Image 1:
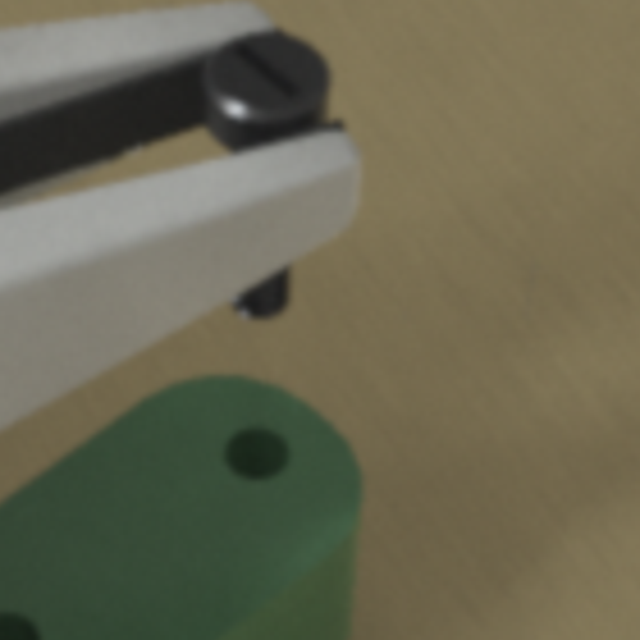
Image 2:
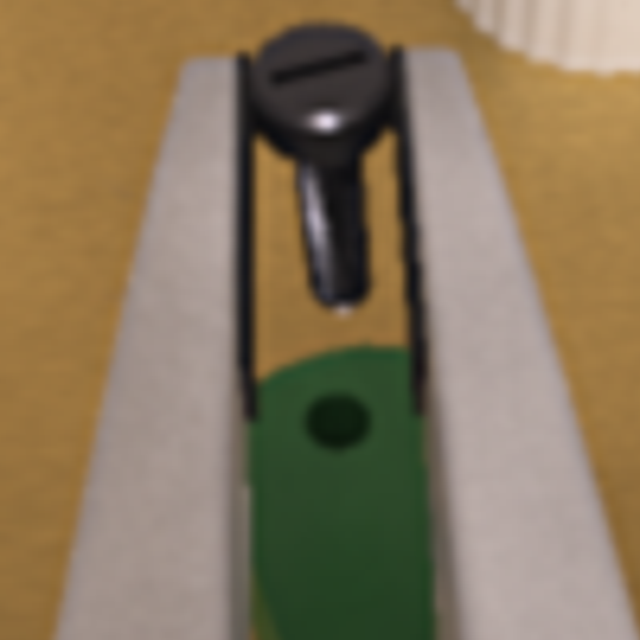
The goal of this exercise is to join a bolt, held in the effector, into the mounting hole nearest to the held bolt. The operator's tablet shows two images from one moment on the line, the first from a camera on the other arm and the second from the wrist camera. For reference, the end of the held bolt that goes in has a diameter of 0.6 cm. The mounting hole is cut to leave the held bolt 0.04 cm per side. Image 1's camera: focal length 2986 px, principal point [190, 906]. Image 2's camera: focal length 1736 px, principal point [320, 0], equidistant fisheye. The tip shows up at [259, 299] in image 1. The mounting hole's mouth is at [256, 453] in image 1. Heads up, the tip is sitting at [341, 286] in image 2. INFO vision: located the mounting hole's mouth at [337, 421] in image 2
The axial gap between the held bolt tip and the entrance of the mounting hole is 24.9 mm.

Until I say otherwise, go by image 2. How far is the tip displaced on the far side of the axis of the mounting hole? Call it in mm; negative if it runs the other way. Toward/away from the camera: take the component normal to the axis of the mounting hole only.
-0.7
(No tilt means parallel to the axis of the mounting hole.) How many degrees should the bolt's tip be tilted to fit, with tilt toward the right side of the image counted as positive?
-2°
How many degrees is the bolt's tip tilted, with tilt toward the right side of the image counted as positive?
2°
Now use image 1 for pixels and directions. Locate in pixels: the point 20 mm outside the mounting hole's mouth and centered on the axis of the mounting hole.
[261, 325]
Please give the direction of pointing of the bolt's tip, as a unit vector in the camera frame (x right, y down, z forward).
[0.00, 0.53, 0.85]
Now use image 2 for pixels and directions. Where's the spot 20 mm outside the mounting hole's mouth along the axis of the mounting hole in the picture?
[333, 311]
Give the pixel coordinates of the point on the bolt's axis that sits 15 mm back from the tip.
[330, 180]
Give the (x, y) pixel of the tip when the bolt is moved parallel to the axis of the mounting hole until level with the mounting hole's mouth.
[345, 426]
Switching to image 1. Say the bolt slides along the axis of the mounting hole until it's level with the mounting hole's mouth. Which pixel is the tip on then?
[254, 461]
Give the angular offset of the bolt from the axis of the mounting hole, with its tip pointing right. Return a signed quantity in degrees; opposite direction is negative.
0
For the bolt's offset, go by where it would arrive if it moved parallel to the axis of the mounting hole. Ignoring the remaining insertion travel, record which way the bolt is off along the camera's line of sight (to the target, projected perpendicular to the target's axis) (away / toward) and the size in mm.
Toward, 1.0 mm
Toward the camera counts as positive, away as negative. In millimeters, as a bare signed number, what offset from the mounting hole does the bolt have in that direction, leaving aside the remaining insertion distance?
1.0
